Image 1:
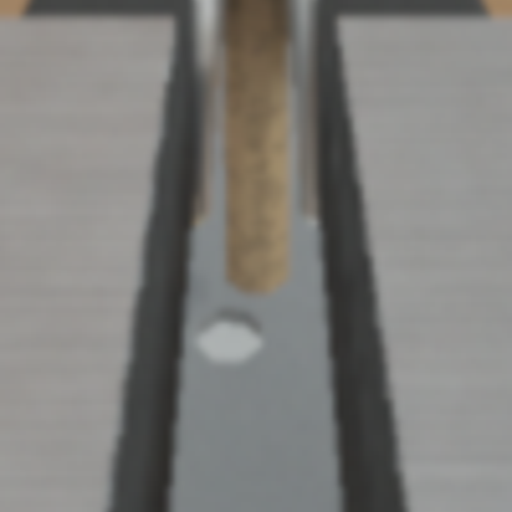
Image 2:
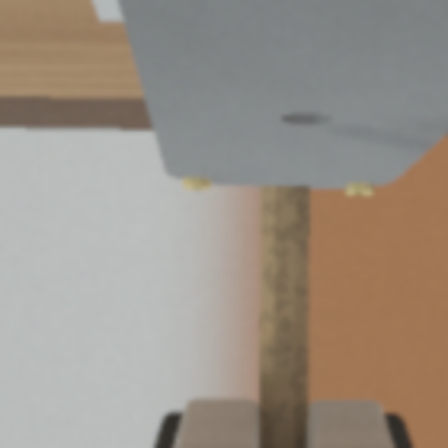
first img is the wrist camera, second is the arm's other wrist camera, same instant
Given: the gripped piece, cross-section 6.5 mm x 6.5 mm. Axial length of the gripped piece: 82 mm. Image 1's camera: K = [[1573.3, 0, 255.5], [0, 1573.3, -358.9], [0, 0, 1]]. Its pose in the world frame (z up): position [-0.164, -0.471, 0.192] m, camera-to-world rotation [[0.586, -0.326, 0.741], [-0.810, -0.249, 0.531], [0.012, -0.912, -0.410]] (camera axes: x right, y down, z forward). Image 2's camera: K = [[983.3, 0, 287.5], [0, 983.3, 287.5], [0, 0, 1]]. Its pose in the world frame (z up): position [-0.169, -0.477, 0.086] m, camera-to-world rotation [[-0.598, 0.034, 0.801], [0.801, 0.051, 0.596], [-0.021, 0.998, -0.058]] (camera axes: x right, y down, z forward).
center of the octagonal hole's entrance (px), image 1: [229, 333]
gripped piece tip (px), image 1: [256, 270]
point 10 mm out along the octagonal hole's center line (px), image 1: [229, 263]
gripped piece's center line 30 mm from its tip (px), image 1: [256, 23]
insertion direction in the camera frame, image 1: [-0.01, 0.91, 0.41]
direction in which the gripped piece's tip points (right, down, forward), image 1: [0.00, 0.94, 0.34]
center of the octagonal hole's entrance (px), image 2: [307, 119]
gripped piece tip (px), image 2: [285, 187]
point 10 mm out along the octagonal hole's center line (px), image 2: [306, 193]
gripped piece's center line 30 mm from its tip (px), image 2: [283, 410]
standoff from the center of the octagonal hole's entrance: 9 mm
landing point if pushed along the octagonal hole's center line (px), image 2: [286, 118]
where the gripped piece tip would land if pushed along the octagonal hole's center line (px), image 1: [255, 336]
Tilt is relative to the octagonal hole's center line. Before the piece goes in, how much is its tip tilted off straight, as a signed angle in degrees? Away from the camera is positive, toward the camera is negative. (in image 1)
-5°
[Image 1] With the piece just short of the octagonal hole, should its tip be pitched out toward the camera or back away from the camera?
Back away from the camera
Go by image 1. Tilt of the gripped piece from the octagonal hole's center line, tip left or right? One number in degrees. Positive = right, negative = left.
1
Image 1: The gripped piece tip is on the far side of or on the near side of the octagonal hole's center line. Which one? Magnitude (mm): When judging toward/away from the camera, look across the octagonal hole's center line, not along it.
0 mm
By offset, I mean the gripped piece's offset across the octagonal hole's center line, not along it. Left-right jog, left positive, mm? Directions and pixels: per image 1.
3 mm
